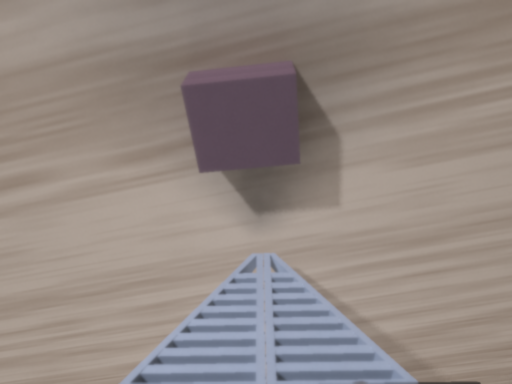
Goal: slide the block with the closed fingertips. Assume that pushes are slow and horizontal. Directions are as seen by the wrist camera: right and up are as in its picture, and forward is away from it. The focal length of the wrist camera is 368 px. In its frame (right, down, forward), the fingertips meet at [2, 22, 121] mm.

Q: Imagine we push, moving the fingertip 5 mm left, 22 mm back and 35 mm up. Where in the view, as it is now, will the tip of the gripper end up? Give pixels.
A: [248, 142]

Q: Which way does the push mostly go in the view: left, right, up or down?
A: up

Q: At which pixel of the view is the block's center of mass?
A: [244, 117]

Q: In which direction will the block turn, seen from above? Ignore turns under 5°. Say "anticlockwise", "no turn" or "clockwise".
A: no turn
